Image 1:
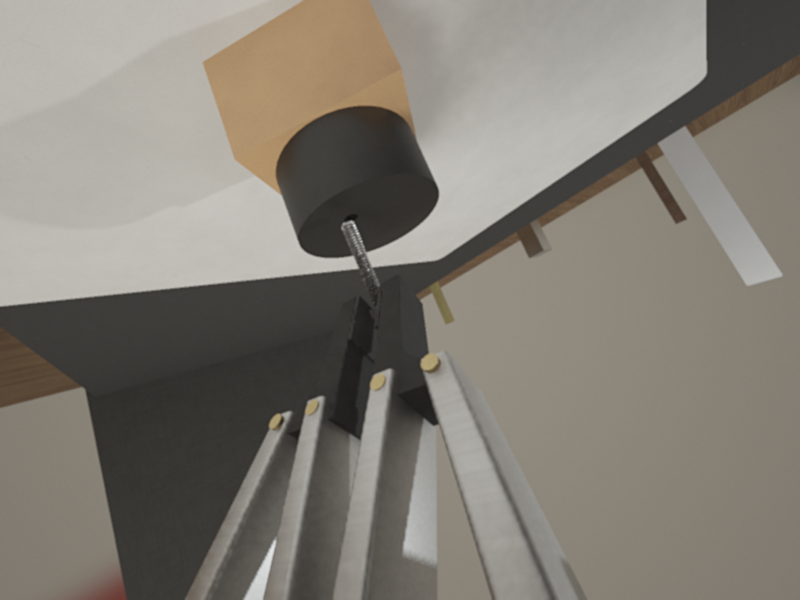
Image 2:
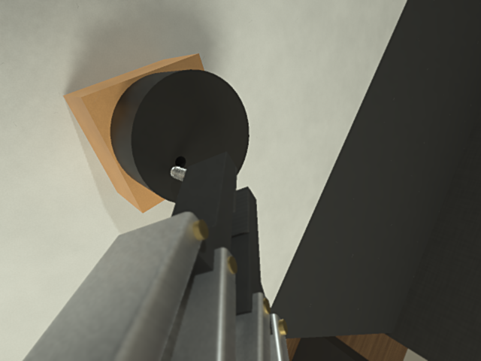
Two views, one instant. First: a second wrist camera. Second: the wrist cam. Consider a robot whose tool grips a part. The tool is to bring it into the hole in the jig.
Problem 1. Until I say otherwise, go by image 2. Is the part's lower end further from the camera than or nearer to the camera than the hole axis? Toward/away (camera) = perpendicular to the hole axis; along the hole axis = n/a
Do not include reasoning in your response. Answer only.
Nearer
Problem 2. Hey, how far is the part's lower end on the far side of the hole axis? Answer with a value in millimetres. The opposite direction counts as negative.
-3.4
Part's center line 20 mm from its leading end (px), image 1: x=364, y=266
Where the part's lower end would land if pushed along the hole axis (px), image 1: x=343, y=213
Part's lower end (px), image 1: x=347, y=224
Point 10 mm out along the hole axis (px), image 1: x=358, y=237
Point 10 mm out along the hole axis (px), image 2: x=190, y=165
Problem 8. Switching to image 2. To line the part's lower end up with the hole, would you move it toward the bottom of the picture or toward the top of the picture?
Up
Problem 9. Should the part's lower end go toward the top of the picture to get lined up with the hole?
Yes
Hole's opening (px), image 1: x=350, y=218
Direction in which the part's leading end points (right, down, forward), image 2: [-0.66, -0.20, 0.73]
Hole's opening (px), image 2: x=180, y=162
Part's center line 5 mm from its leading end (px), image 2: x=180, y=173
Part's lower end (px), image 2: x=175, y=172
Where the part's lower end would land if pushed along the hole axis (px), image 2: x=170, y=170
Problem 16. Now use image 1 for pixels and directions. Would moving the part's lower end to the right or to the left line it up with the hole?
Right
